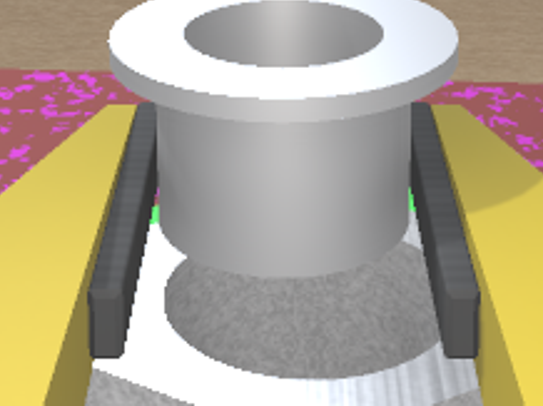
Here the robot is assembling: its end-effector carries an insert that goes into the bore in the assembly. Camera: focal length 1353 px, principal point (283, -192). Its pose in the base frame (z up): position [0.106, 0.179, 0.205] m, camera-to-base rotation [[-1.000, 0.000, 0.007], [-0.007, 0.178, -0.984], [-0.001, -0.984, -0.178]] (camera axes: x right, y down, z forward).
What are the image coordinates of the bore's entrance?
(310, 292)

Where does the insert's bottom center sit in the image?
(284, 213)

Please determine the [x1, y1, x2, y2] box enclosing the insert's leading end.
[158, 159, 409, 277]

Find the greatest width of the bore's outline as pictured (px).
296 px

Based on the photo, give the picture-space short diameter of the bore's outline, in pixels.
157 px

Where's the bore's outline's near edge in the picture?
(311, 380)

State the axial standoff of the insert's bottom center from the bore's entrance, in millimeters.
10 mm

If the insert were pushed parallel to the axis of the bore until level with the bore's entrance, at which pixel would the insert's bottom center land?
(284, 318)

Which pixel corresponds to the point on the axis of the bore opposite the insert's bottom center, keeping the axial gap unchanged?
(310, 190)

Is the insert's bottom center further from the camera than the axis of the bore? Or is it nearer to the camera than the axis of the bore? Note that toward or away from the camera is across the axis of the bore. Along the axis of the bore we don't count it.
Nearer

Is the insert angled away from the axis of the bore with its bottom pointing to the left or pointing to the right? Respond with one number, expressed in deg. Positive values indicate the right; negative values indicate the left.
0

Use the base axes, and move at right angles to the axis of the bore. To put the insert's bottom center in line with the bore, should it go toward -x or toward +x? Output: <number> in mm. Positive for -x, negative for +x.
2

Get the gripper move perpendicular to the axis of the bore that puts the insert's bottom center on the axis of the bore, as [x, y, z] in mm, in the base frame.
[-2.4, -4.5, 0.0]

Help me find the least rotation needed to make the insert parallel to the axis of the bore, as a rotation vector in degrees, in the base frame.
[0, 0, 0]

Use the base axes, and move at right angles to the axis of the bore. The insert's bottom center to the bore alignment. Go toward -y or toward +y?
-y

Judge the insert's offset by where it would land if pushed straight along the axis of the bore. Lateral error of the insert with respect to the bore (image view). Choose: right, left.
Left

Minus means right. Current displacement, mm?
2 mm
